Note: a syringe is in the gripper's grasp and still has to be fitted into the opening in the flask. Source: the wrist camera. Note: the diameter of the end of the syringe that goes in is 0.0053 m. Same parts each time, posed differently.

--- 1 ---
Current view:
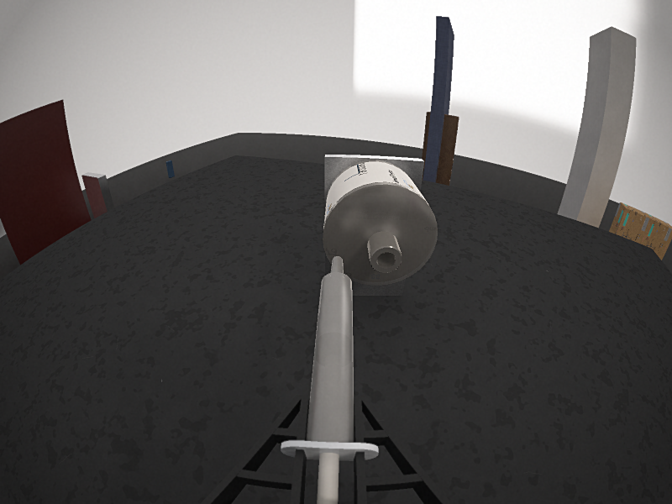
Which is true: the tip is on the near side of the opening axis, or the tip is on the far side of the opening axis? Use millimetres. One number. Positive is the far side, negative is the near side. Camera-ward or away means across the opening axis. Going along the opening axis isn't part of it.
-3
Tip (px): (337, 260)
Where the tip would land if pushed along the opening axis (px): (337, 260)
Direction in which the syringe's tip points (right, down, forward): [0.03, -0.58, 0.82]

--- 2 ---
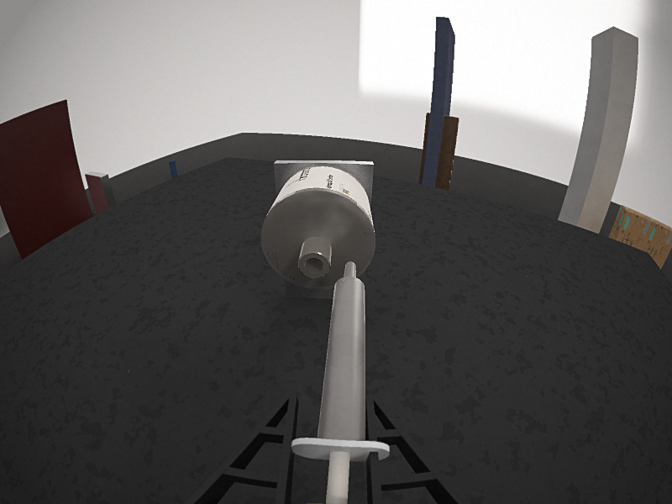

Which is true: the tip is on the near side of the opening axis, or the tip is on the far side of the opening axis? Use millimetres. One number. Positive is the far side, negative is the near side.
-1
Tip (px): (350, 265)
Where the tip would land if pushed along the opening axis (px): (350, 265)
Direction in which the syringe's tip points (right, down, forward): [0.07, -0.54, 0.84]

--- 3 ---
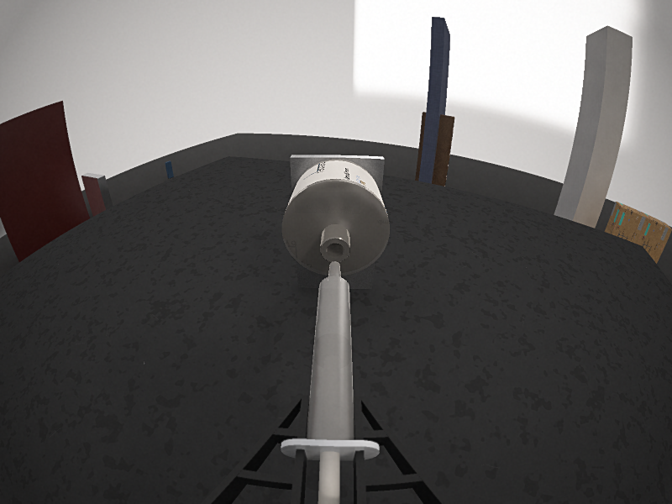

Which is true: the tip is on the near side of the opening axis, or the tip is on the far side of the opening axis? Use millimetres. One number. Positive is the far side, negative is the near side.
0
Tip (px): (334, 265)
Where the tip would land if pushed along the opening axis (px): (335, 250)
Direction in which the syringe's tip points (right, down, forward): [0.01, -0.54, 0.84]

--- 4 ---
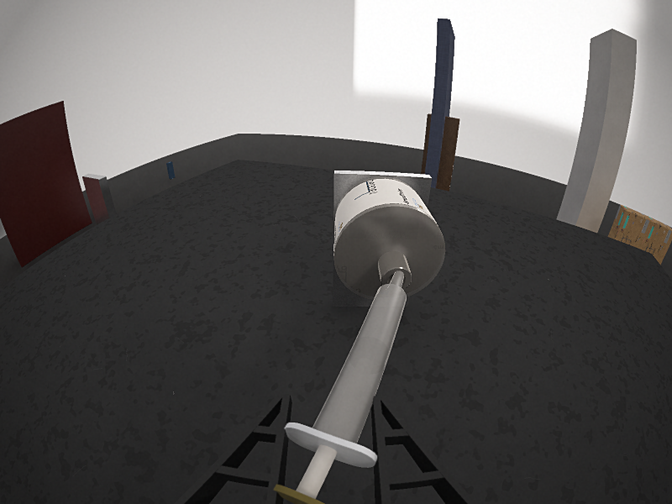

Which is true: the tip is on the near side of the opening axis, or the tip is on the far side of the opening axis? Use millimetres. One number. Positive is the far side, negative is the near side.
-4
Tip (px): (399, 275)
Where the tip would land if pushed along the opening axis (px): (398, 272)
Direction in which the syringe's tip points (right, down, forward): [0.37, -0.48, 0.80]

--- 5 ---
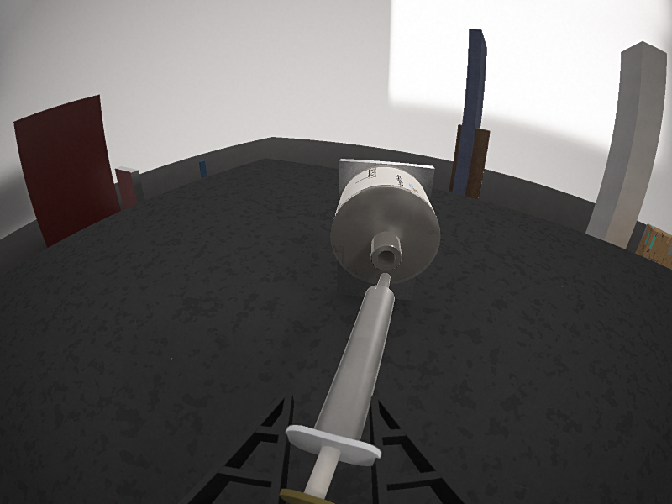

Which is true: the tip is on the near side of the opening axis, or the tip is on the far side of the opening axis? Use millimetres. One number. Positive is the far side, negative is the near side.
4
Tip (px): (385, 277)
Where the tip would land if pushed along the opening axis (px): (385, 266)
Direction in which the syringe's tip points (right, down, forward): [0.29, -0.46, 0.84]

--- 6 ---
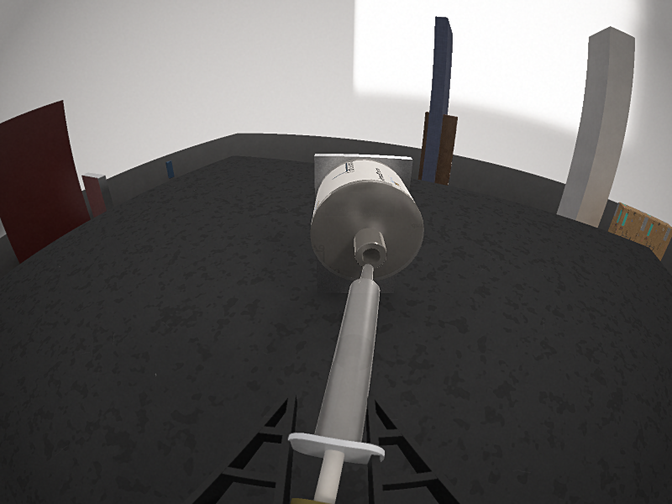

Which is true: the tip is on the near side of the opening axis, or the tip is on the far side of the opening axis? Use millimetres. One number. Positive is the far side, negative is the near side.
3
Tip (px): (368, 268)
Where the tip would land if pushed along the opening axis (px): (367, 262)
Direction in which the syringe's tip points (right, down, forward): [0.18, -0.52, 0.83]

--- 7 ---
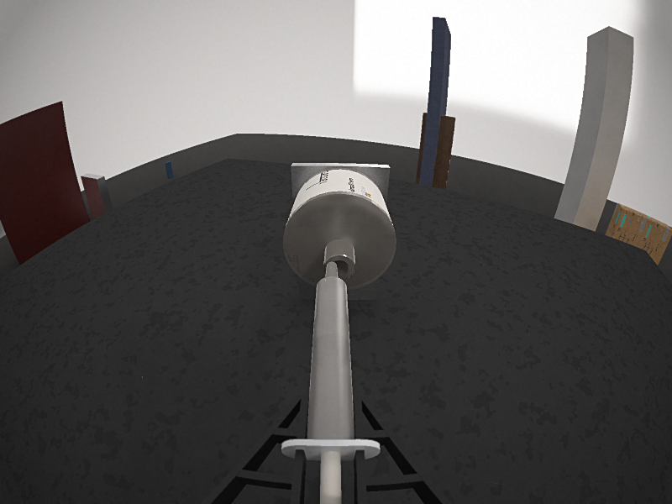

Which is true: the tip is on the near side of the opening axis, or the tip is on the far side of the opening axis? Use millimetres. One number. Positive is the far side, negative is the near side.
-2
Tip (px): (331, 265)
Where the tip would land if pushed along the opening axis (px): (331, 263)
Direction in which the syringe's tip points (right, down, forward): [-0.01, -0.54, 0.84]

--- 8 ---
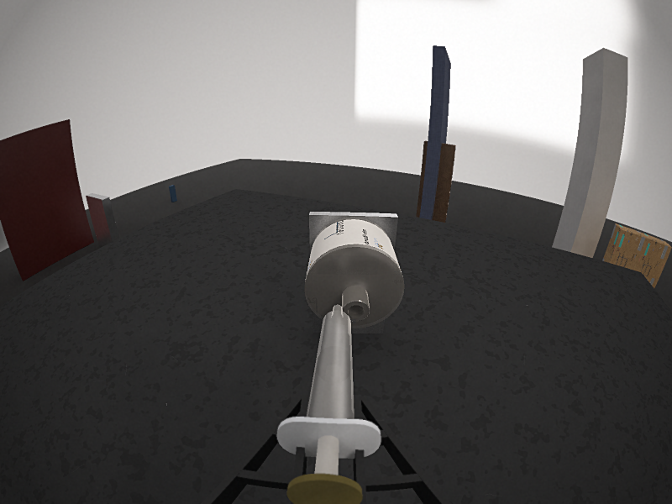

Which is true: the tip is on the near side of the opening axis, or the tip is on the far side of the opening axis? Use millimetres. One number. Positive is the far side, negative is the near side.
-9
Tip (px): (337, 308)
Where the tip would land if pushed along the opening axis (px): (337, 298)
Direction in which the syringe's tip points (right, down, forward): [0.03, -0.20, 0.98]
